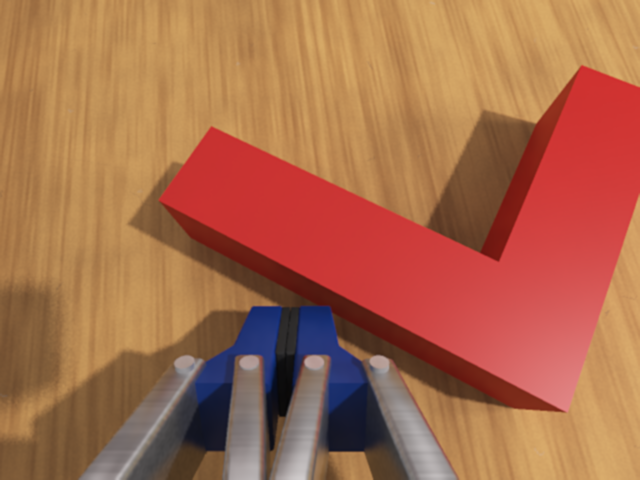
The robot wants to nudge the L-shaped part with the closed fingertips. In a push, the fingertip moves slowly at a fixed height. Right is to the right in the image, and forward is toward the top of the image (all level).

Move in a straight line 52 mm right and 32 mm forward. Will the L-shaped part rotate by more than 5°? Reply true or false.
false
